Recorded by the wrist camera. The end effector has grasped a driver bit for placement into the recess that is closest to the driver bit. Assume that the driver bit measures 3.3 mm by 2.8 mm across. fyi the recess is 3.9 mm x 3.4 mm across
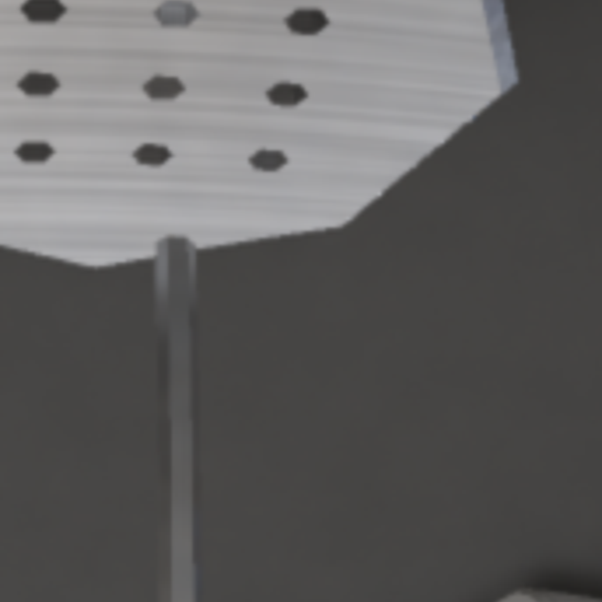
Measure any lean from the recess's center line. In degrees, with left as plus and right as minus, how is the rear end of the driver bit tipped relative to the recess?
+2°
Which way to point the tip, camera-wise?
Away from the camera.
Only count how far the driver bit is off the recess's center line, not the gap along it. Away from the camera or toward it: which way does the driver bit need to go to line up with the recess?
away
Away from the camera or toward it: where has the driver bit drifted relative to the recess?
Toward it
